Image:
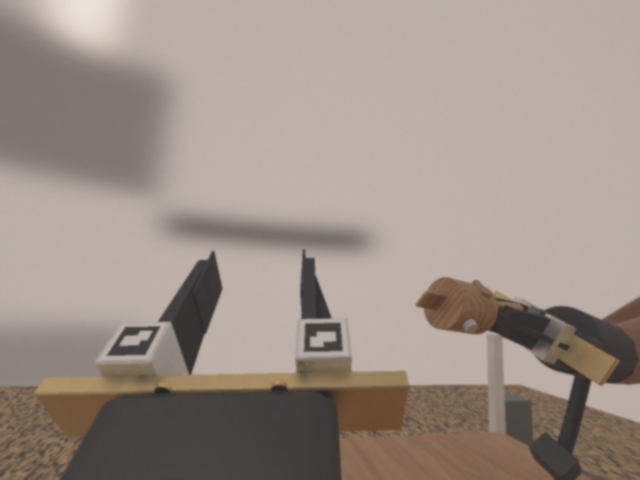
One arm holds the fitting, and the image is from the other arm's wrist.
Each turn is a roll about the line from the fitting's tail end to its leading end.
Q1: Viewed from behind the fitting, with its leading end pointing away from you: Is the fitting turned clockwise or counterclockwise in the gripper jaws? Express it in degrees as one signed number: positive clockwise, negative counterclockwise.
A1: -16
